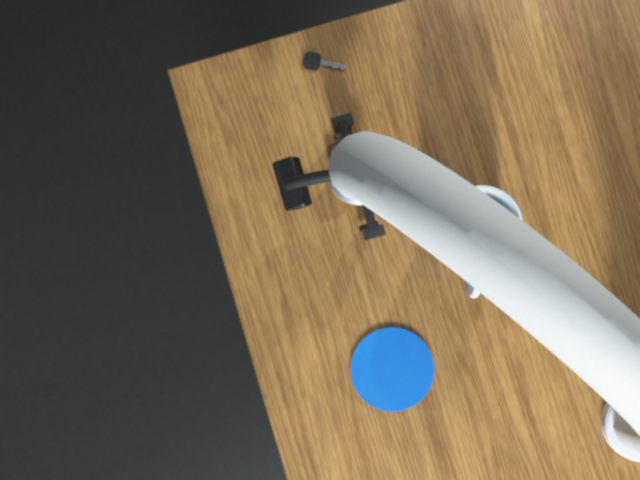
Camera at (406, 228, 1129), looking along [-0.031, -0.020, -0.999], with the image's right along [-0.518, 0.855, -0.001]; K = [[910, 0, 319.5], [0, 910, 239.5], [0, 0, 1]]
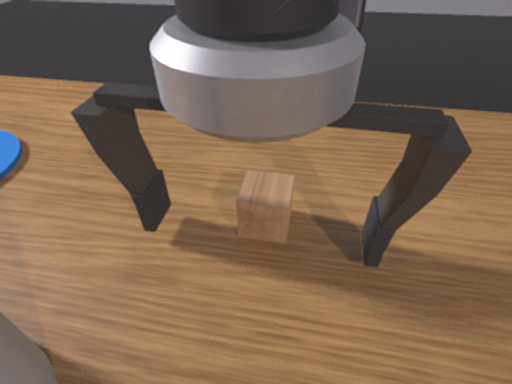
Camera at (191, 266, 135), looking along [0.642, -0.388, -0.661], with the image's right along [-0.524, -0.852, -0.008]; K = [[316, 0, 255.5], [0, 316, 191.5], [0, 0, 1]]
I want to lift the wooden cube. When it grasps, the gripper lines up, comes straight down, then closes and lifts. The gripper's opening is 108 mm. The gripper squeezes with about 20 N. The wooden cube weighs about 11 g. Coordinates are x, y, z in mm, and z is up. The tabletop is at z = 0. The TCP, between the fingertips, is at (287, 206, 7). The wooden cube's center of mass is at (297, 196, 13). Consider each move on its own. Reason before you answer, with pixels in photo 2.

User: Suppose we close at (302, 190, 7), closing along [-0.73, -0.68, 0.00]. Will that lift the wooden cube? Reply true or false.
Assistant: Open fingertips: (184, 189) and (364, 222)
Their height above the table: 7 mm
Way in: clear.
The fingers overlap it by 20 mm from their tips.
Width at the pads: 27 mm
Once gripped, the pads press on it head-on.
Weight: about 11 g
Center of mass: (266, 206), 8 mm horizontally from the middle of where it's gripped
The pads can hold that.
Answer: true

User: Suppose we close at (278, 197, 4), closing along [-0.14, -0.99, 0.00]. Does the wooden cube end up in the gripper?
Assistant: Open fingertips: (184, 275) and (365, 211)
Their height above the table: 4 mm
Way in: clear.
The fingers overlap it by 23 mm from their tips.
They meet a corner or a slope.
That's too steep for friction to hold.
Answer: No

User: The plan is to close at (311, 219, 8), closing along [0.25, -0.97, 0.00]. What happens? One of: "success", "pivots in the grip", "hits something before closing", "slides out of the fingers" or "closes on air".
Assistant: Open fingertips: (130, 272) and (279, 170)
Their height above the table: 8 mm
Way in: clear.
The fingers overlap it by 18 mm from their tips.
They meet a corner or a slope.
That's too steep for friction to hold.
Answer: slides out of the fingers
